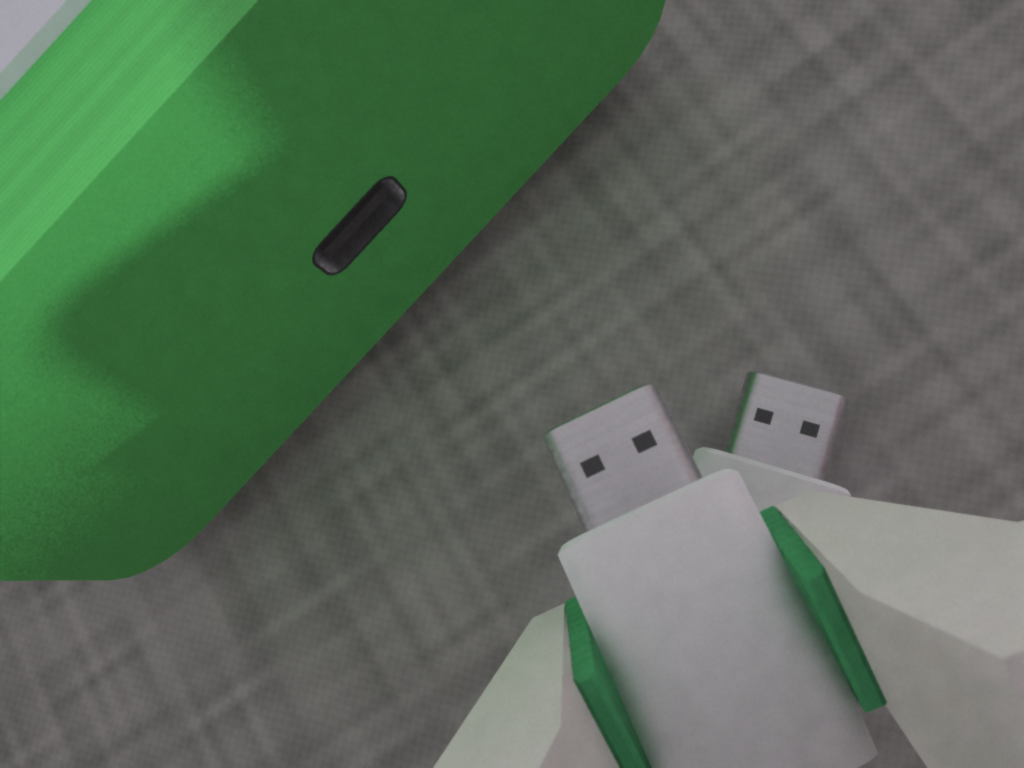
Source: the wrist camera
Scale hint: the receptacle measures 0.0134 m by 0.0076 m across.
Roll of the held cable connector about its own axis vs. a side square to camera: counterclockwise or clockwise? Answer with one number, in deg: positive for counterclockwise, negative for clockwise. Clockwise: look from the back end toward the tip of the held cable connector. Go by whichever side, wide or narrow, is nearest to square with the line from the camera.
2
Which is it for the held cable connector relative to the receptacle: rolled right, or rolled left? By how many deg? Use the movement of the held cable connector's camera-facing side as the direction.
Right, 2°
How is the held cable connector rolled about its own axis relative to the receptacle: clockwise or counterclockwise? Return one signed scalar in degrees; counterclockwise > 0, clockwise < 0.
-2
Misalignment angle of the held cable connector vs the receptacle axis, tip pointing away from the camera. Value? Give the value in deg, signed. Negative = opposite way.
1
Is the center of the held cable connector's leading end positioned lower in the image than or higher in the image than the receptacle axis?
Higher
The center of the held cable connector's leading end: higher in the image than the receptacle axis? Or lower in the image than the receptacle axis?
Higher
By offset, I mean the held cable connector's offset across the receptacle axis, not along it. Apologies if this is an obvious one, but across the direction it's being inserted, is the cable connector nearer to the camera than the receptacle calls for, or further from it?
nearer
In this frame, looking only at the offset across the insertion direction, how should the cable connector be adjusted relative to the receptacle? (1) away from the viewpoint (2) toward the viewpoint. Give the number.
1
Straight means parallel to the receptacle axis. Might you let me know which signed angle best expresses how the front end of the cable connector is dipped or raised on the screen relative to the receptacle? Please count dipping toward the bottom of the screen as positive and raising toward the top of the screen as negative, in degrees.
-21°
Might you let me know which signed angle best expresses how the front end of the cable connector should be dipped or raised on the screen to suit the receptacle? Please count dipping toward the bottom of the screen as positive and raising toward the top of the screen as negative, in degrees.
+21°
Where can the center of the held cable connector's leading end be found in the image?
(600, 413)
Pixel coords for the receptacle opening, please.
(360, 226)
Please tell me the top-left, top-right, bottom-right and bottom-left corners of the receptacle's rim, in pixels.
(386, 173), (409, 198), (335, 277), (308, 257)
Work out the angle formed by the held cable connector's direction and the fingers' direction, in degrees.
63°
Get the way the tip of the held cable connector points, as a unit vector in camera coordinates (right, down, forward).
[-0.39, -0.87, 0.29]
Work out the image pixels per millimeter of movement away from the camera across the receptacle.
4.4
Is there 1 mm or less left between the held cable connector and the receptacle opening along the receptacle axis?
No
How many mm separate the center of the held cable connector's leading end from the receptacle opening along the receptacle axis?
37.6 mm
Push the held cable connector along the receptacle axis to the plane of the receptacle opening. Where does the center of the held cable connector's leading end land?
(371, 202)
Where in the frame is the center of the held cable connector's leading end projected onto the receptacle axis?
(583, 436)
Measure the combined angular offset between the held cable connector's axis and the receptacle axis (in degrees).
21°
